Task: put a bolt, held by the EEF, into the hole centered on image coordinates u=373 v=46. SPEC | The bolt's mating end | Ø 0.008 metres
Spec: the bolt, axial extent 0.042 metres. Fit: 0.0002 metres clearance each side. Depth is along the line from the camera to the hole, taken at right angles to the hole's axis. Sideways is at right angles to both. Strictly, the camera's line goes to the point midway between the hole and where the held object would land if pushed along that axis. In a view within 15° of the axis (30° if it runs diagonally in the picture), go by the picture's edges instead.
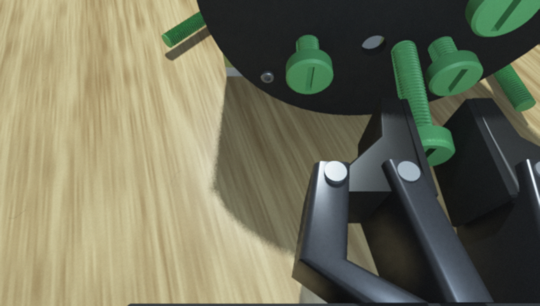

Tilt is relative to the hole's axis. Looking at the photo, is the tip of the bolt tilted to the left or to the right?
To the right.
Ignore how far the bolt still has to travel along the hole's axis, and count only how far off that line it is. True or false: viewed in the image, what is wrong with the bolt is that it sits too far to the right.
True
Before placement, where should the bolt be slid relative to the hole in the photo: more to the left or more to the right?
It should be slid more to the left.
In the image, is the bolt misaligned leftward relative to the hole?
No
